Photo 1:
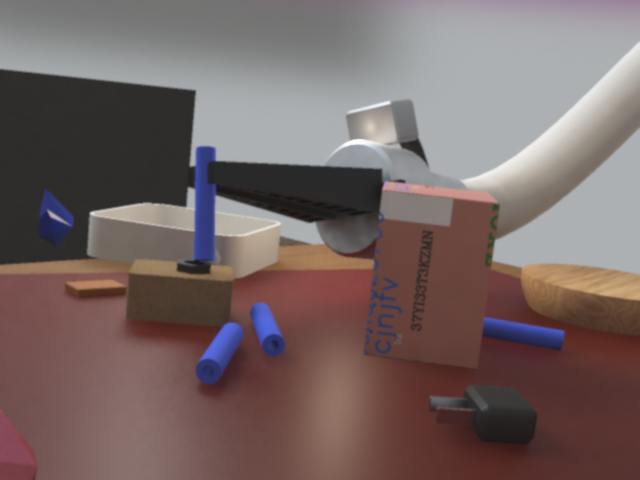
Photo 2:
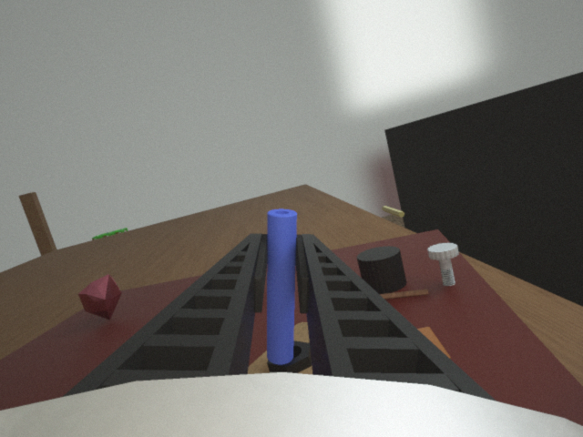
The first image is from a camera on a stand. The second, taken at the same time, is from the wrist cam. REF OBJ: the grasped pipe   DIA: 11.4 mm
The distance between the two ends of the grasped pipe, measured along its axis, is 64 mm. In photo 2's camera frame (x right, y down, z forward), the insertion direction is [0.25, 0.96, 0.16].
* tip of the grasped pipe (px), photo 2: (280, 355)
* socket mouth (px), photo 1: (194, 262)
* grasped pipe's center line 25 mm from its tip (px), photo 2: (280, 303)
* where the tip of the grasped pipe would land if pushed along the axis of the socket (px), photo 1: (203, 263)
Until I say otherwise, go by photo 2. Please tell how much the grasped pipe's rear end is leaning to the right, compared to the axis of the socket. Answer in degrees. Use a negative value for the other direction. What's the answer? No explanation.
+14
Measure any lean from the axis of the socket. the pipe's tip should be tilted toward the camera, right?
yes
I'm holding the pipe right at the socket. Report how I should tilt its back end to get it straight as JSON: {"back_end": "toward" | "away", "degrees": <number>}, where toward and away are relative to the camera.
{"back_end": "away", "degrees": 9}
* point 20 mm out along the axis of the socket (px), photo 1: (197, 227)
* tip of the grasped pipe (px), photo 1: (204, 260)
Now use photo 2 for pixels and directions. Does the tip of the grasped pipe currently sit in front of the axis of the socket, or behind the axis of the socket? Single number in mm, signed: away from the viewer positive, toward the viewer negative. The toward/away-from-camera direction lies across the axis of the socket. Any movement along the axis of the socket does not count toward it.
-3.4
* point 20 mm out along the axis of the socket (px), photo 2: (277, 311)
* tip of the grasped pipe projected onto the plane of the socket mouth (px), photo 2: (281, 359)
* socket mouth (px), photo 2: (288, 352)
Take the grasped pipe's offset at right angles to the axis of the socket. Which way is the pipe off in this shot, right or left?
It's off to the left.
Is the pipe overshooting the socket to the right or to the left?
left
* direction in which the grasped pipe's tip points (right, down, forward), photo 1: [0.00, 0.99, -0.11]
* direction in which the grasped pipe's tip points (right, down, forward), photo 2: [-0.01, 0.96, 0.27]
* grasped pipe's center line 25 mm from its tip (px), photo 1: (204, 216)
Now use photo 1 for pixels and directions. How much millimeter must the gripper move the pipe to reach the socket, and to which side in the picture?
5.3 mm to the left
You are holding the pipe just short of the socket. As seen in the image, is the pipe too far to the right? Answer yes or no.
Yes
